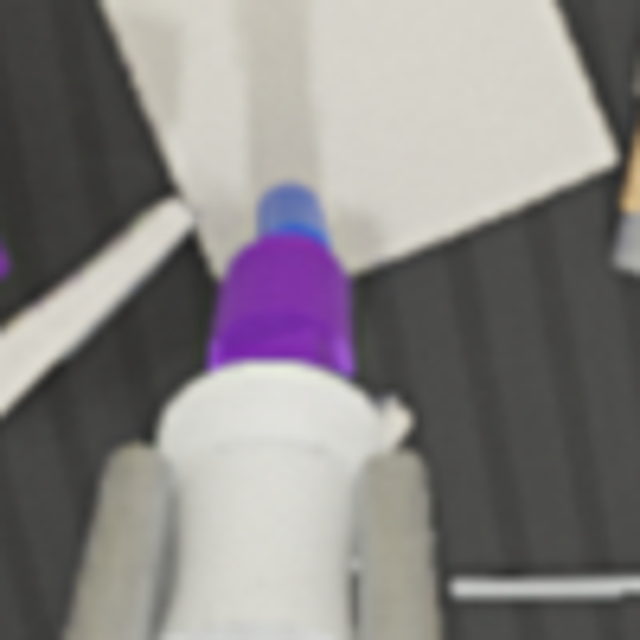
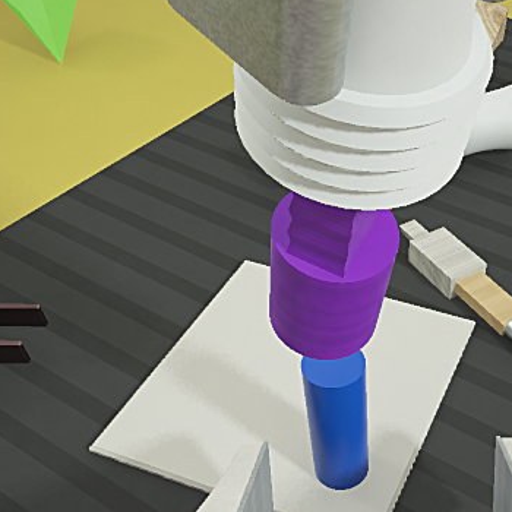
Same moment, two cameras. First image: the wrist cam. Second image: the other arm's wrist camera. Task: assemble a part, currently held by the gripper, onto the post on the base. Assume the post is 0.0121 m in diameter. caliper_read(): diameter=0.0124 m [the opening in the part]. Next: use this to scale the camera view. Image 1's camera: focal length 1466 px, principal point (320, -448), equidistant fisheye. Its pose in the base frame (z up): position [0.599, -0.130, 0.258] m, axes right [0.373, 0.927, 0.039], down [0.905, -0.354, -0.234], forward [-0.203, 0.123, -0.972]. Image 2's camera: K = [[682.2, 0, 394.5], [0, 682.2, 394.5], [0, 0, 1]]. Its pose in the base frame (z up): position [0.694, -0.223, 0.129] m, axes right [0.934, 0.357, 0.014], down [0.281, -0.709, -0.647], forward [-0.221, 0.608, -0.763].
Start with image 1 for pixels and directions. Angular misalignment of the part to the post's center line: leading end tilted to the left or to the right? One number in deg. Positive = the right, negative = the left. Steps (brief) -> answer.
Leading end at (285, 285)
50 mm back along its center line: (270, 500)
If it were straight, that would be at (293, 399)
The difference has a component of 23.9 px to the left
At about 9.1 px/mm, that's 23.9 / 9.1 = 2.6 mm
Its tail end leans asin(2.6 / 50) = 3° that way, so its leading end points to the right
=> 3

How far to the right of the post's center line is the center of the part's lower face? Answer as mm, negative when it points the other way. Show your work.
Leading end at (285, 285), post at (294, 261)
Gap along the axis ≈ 13.4 mm
Pushed straight on, it lands at (284, 262)
Its miss has a component of 9.7 px to the left
Scale that way ≈ 6.66 px/mm
Offset = 9.7 / 6.66 = 1.5 mm
=> -1.5

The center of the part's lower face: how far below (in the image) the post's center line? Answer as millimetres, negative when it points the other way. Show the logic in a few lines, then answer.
Leading end at (285, 285), post at (294, 261)
Gap along the axis ≈ 13.4 mm
Pushed straight on, it lands at (284, 262)
Its miss has a component of 1.1 px toward the bottom of the picture
Scale that way ≈ 6.21 px/mm
Offset = 1.1 / 6.21 = 0.2 mm
=> 0.2

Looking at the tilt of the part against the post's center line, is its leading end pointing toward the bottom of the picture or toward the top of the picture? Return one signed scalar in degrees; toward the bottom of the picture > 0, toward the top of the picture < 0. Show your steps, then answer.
Leading end at (285, 285)
50 mm back along its center line: (270, 500)
If it were straight, that would be at (293, 399)
The difference has a component of 107.6 px toward the bottom of the picture
At about 7.95 px/mm, that's 107.6 / 7.95 = 13.5 mm
Its tail end leans asin(13.5 / 50) = 16° that way, so its leading end points toward the top of the picture
=> -16
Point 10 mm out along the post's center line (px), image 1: (295, 278)
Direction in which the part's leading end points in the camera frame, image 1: [0.01, -0.04, 1.00]
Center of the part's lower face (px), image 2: (323, 314)
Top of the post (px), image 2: (333, 363)
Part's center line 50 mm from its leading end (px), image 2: (364, 49)
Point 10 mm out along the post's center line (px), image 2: (330, 323)
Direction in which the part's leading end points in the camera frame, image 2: [-0.18, 0.45, 0.88]
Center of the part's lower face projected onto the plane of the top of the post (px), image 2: (328, 367)
